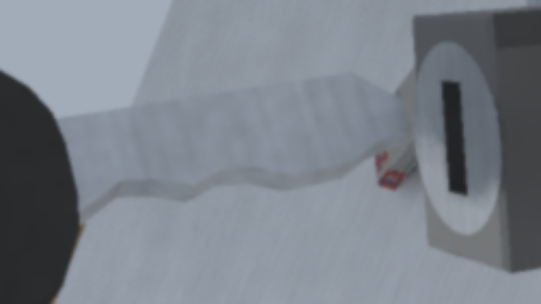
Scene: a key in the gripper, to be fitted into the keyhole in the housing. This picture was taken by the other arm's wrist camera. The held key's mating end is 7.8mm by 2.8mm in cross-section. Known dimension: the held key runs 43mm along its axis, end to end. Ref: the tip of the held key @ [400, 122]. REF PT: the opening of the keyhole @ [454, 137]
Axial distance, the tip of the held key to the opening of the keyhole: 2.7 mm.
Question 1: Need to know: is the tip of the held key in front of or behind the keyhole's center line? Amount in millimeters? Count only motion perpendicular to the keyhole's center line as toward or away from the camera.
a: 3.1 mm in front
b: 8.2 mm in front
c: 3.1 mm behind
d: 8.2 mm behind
c
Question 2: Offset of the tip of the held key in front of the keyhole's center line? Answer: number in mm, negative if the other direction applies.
-3.1
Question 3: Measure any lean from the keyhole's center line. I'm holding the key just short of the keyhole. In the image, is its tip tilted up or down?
Up
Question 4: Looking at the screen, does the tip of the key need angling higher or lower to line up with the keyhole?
Lower
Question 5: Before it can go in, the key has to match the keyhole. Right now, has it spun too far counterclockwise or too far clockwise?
counterclockwise
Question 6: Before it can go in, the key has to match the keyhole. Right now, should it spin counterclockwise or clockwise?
clockwise
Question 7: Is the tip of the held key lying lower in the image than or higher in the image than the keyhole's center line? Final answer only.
higher
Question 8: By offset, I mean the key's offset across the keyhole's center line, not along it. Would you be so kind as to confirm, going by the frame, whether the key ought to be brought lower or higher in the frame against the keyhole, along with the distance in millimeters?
Lower, 1.6 mm
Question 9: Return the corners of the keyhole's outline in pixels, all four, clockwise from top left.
[441, 80], [460, 81], [468, 196], [449, 191]
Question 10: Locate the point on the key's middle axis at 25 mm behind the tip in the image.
[52, 183]
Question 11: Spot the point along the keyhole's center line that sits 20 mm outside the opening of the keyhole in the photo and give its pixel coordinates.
[181, 171]
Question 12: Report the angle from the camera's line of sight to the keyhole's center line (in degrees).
63.9°
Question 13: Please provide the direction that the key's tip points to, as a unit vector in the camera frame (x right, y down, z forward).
[0.89, -0.12, 0.45]
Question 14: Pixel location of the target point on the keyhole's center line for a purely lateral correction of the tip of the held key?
[420, 141]
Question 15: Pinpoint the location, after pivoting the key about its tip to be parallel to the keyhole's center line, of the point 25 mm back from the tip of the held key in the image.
[49, 162]
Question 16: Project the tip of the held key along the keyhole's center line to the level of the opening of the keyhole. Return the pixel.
[434, 118]
